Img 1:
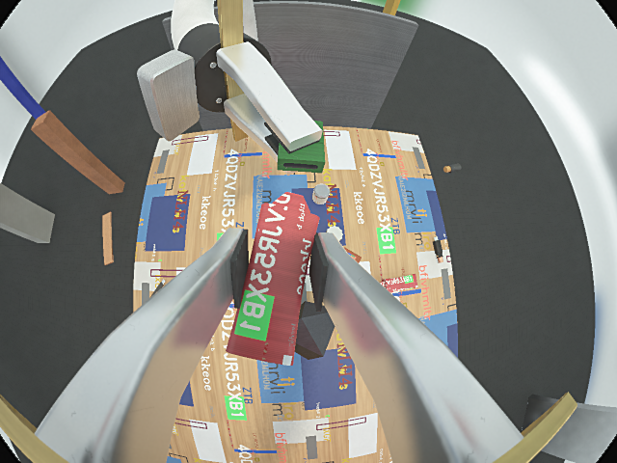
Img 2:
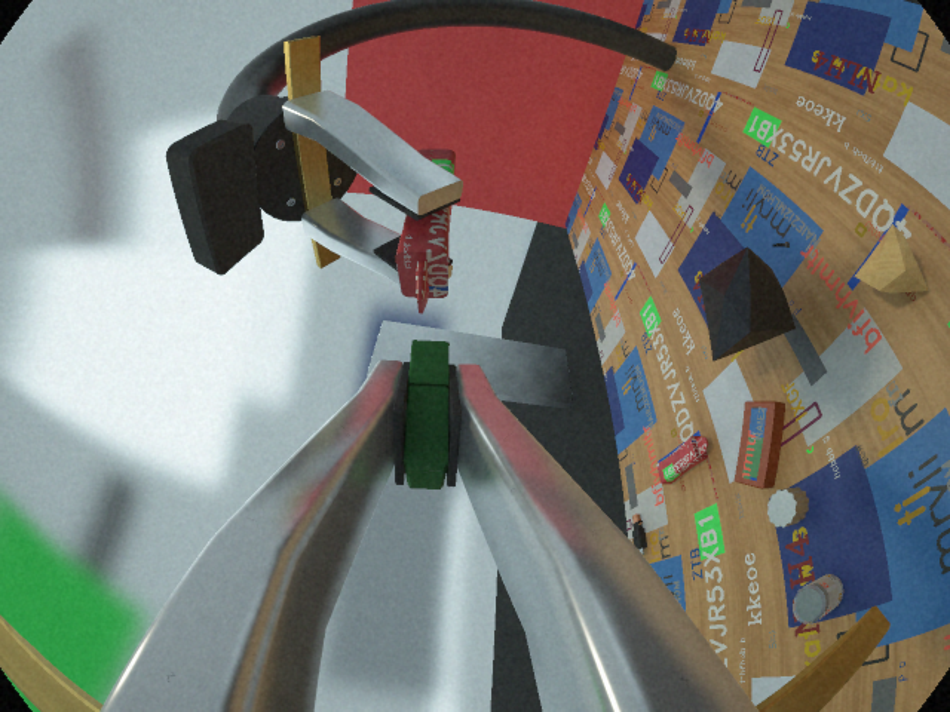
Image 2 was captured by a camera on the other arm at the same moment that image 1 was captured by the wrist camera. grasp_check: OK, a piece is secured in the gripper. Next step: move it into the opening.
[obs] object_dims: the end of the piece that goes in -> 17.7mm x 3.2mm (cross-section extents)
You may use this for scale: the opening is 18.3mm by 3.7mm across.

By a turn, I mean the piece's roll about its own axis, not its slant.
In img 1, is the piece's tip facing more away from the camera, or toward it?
Away

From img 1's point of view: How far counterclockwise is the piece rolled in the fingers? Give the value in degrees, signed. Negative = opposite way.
-4
